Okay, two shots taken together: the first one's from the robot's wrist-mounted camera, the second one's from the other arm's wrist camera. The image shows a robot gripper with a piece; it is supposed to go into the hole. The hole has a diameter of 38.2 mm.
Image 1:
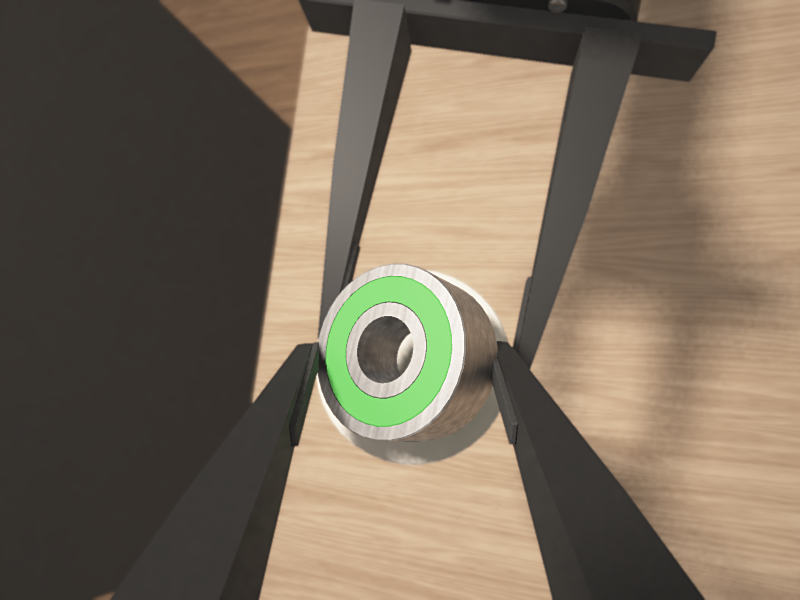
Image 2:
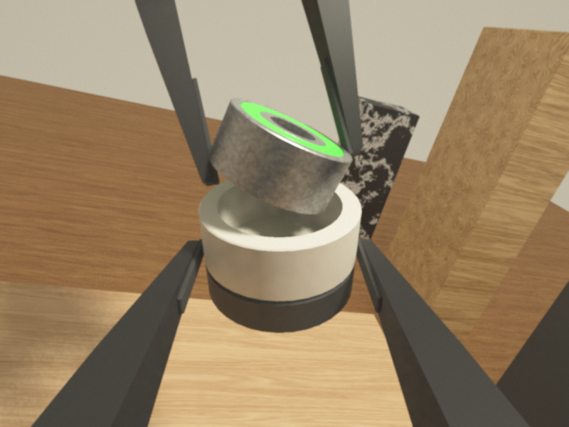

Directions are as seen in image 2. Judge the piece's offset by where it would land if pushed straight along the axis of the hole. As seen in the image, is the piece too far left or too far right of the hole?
Too far left

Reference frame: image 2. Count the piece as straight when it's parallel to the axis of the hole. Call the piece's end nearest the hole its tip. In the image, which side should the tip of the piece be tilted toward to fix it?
Right

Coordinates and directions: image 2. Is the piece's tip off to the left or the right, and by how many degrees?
The left, 25.4°

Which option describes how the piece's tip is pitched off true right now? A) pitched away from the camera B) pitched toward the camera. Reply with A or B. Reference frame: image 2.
B

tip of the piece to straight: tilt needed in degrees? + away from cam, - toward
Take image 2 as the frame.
+6.1°
